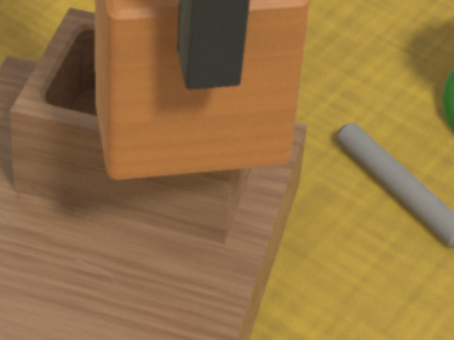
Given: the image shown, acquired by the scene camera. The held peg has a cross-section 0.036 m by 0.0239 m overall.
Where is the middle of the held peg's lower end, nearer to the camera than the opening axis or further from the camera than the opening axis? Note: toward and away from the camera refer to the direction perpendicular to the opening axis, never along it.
nearer
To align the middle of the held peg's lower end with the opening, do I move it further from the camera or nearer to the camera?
further
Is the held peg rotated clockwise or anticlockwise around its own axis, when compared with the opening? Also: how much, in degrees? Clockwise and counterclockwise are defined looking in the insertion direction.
anticlockwise, 25.7°
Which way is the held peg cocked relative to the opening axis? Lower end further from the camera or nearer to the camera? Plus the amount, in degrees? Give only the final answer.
0.0°
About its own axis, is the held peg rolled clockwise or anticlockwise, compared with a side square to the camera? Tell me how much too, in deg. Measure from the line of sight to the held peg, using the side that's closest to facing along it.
anticlockwise, 11.6°
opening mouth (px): (145, 79)
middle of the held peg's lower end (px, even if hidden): (191, 132)
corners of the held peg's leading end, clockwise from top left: (100, 102), (263, 89), (285, 164), (113, 179)
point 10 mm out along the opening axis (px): (146, 44)
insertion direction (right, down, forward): [-0.04, 0.78, 0.62]
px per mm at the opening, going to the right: 4.7
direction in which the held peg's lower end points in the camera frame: [-0.04, 0.78, 0.62]
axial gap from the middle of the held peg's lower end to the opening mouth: 6.3 mm
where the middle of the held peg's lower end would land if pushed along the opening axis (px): (189, 155)
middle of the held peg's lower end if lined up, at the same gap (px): (146, 57)
